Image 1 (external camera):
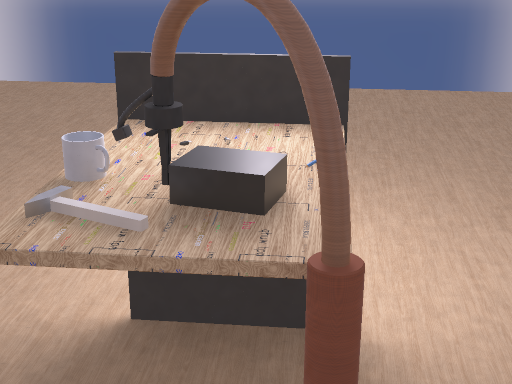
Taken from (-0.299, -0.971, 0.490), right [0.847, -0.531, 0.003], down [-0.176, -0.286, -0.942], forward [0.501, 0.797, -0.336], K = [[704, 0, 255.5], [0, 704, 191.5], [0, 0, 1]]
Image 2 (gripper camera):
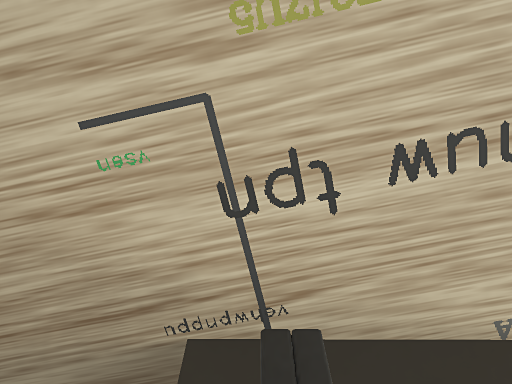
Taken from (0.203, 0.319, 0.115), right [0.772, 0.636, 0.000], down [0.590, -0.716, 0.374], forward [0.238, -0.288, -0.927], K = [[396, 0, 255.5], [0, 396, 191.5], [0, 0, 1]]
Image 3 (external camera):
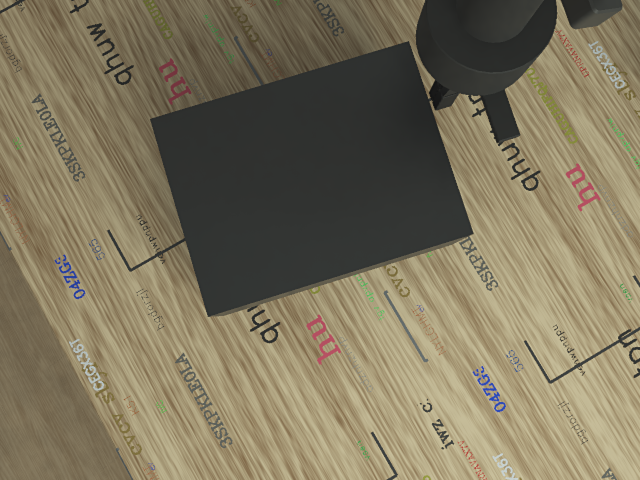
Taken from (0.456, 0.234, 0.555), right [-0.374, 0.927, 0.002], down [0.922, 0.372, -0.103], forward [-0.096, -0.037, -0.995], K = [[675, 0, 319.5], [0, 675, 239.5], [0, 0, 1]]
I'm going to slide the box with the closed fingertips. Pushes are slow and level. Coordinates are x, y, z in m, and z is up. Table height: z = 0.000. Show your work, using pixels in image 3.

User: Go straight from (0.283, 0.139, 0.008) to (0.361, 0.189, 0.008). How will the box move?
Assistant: Center of mass: (311, 186)
Path: (290, 74) to (311, 181)
Looking along the push, its line passes 0.002 m left of the center of mass.
That leaves almost no lever to turn it.
Answer: It slides along with almost no turn.
